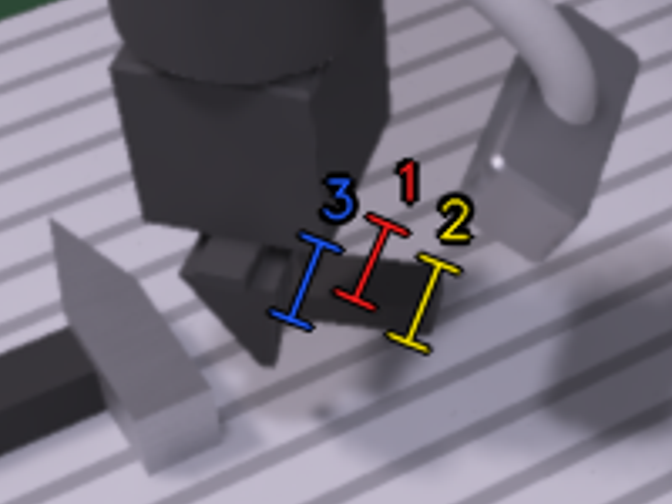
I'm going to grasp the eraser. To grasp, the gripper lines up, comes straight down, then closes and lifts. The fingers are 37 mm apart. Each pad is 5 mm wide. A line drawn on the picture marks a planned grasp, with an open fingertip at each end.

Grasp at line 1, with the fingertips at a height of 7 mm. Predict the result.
A finger hits the eraser on the way in.
